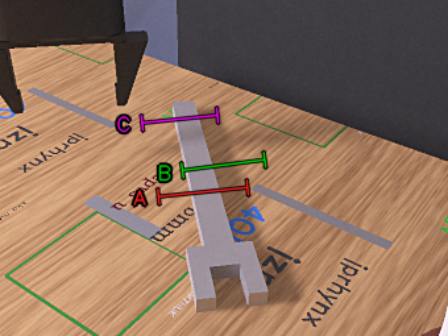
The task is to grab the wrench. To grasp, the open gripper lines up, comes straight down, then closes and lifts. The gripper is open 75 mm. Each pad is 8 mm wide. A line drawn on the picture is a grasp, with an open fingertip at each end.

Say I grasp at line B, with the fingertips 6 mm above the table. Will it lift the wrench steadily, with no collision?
No.
